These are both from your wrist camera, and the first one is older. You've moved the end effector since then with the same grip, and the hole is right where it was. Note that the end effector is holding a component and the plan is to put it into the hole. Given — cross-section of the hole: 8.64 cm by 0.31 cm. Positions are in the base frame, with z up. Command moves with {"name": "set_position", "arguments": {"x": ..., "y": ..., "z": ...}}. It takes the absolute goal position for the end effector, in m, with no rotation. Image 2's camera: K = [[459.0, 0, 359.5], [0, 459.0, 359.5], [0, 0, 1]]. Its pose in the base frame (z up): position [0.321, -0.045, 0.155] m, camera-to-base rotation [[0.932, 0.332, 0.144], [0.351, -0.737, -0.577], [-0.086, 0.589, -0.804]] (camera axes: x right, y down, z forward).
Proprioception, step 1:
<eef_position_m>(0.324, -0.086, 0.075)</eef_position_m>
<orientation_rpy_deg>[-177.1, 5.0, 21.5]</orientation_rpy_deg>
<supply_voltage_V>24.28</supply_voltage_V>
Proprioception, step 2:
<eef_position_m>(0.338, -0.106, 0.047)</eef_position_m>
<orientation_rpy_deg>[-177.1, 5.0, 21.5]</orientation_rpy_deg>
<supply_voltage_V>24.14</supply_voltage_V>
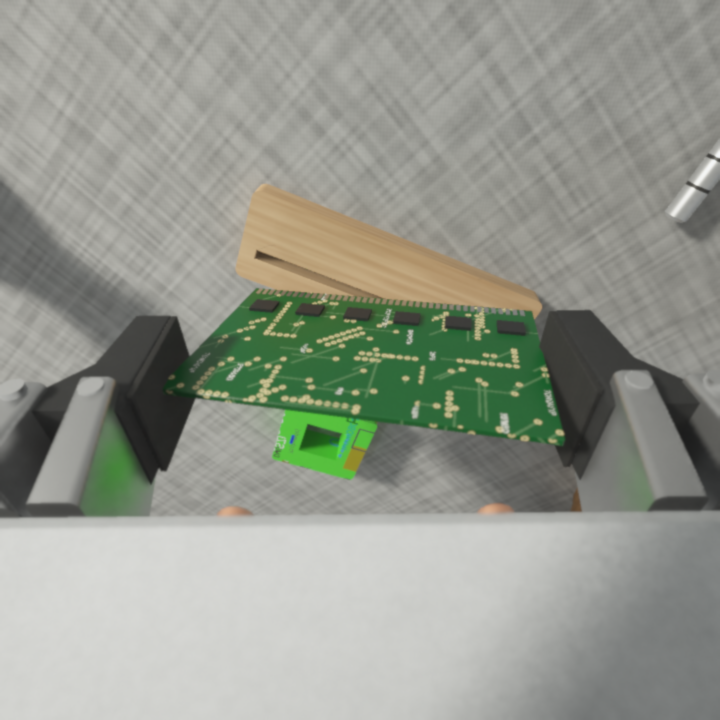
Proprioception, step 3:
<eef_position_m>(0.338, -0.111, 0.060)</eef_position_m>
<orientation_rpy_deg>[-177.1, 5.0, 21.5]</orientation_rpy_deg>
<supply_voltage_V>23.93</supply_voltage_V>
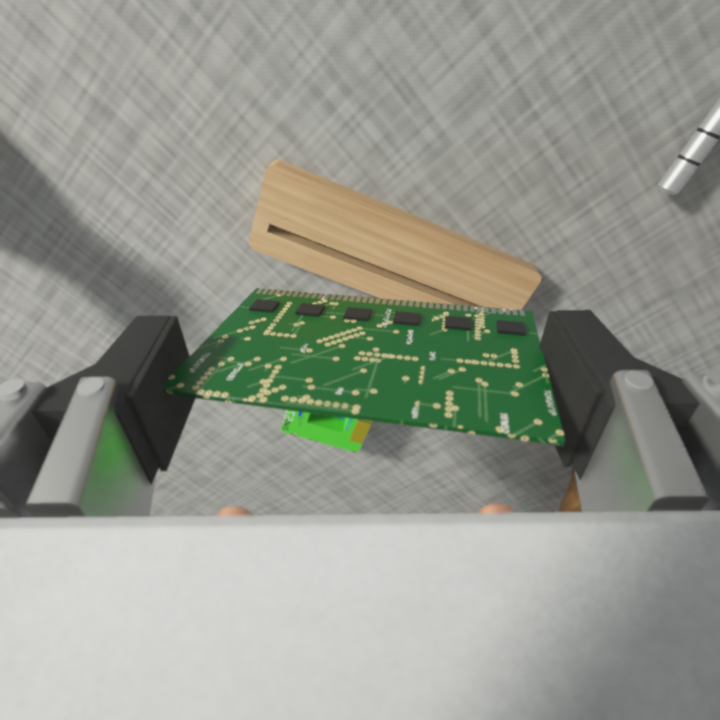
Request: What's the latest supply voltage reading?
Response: 23.93 V
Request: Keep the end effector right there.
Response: {"name": "set_position", "arguments": {"x": 0.338, "y": -0.111, "z": 0.060}}
